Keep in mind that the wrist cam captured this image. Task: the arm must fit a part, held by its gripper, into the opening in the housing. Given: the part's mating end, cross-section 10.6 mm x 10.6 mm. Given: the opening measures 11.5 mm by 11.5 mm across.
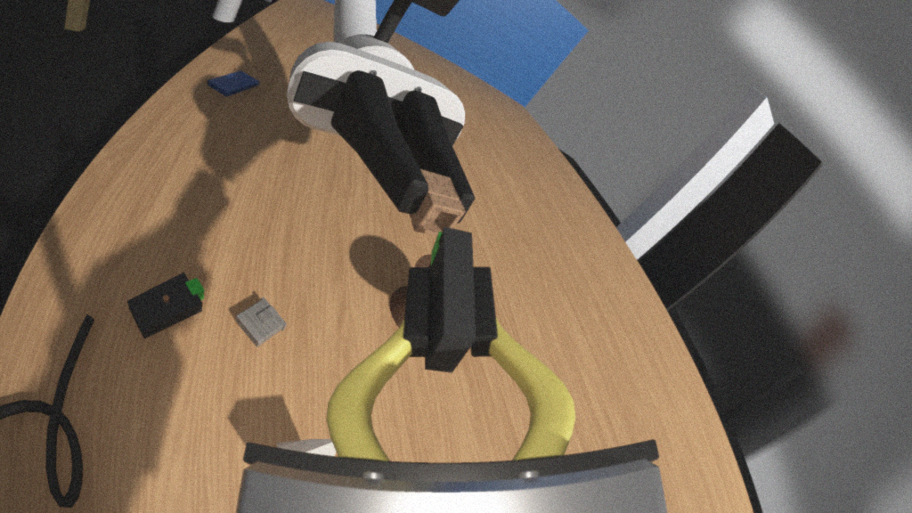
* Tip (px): (448, 242)
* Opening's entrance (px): (440, 222)
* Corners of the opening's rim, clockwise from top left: (435, 210), (458, 215), (444, 233), (421, 229)
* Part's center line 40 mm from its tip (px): (448, 328)
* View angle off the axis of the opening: 50 degrees
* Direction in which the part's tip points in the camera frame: [0.00, -0.71, 0.70]
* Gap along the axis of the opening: 11 mm
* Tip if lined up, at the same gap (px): (447, 242)
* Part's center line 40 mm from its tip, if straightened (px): (481, 332)
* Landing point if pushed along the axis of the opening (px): (440, 222)
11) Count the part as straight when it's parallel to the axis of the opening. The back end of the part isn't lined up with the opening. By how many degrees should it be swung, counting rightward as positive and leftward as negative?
+14°
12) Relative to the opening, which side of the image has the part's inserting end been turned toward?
Right
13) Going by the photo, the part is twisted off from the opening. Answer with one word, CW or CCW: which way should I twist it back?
CW
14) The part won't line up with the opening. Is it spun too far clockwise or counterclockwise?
It's spun 14° too far counterclockwise.
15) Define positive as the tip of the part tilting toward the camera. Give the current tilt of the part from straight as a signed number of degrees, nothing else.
-12
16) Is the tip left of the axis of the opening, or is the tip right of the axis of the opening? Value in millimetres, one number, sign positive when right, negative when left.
0
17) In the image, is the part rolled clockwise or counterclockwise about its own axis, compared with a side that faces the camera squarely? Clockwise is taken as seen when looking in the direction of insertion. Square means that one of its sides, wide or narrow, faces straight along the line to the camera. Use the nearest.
Clockwise
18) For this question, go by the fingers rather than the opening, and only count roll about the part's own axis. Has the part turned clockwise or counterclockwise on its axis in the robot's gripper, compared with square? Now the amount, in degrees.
Clockwise, 17 degrees
